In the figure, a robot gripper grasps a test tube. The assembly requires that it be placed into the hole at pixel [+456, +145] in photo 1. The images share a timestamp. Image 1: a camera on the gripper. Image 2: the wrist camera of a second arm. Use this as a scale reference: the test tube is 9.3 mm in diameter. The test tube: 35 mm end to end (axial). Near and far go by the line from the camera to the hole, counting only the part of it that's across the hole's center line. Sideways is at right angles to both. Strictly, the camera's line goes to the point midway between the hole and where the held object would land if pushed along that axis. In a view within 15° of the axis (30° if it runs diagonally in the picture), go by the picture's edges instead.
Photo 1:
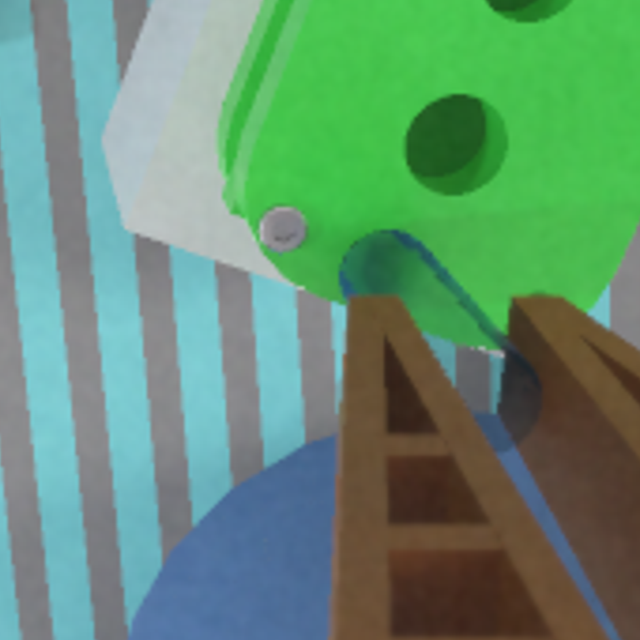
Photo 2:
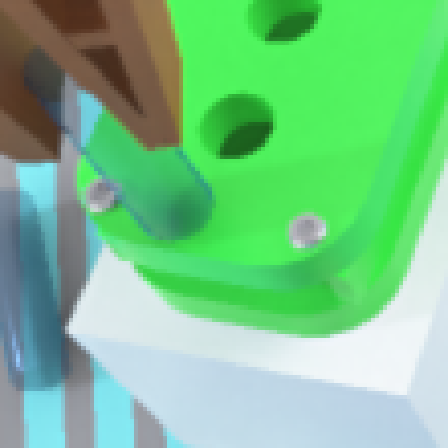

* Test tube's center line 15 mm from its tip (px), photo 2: x=134, y=153
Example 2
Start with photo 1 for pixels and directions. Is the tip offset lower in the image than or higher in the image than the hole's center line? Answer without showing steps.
Lower
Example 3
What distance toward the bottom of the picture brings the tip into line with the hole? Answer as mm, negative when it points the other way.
-12.4
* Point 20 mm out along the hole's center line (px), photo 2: x=184, y=42
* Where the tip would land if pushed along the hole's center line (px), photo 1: x=381, y=268
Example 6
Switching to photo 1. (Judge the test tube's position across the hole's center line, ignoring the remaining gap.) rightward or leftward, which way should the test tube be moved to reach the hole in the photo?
rightward
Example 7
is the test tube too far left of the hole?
yes
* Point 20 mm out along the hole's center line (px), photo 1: x=517, y=196
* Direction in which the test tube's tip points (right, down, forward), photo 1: [0.00, -0.26, 0.97]
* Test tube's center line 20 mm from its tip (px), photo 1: x=435, y=339
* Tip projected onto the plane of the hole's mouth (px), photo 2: x=183, y=216
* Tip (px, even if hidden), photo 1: x=384, y=272
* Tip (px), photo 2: x=178, y=211
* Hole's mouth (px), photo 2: x=237, y=125
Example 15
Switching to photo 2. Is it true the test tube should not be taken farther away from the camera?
No
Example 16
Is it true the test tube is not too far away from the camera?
Yes
